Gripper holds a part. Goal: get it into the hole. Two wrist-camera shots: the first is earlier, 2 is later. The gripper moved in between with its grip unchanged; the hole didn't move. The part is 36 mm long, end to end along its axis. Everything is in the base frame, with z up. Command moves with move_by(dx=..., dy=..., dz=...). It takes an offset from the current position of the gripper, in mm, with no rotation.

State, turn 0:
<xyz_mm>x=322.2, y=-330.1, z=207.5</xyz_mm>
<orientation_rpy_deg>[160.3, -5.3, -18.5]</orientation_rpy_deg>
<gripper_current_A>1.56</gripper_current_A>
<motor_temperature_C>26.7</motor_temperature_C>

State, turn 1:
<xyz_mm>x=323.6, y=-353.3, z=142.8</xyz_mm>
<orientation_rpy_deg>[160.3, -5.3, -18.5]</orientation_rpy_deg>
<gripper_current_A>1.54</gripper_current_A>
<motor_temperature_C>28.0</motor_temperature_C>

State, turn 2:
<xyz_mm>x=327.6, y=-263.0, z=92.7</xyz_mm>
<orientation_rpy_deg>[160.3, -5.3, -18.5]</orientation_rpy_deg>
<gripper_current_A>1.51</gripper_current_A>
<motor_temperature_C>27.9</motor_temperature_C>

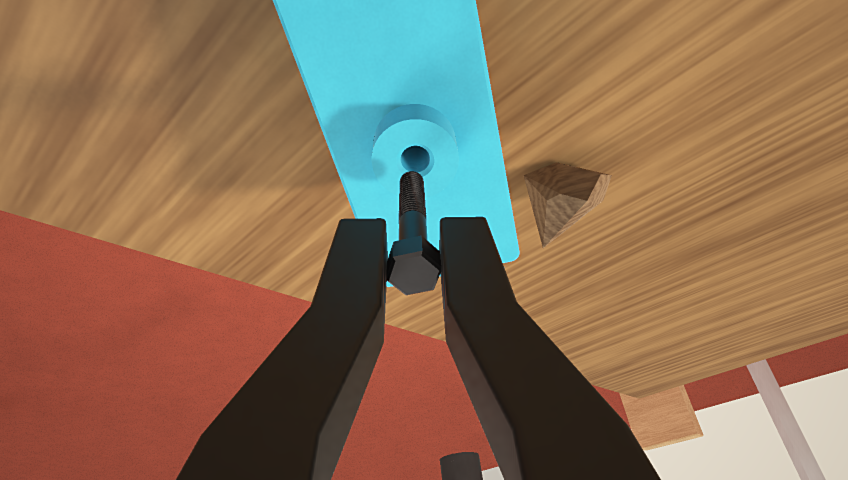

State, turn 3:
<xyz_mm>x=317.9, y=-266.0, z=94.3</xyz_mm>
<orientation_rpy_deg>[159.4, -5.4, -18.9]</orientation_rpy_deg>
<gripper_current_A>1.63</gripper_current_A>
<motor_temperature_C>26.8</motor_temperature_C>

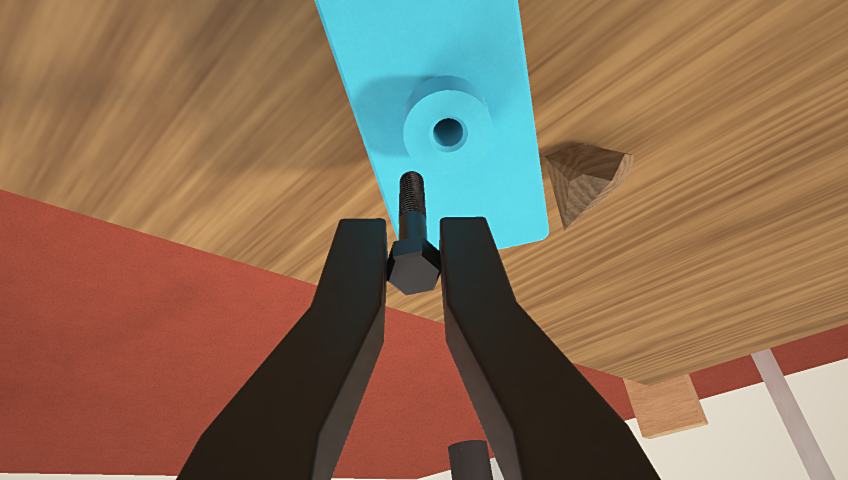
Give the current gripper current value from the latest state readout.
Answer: 1.63 A
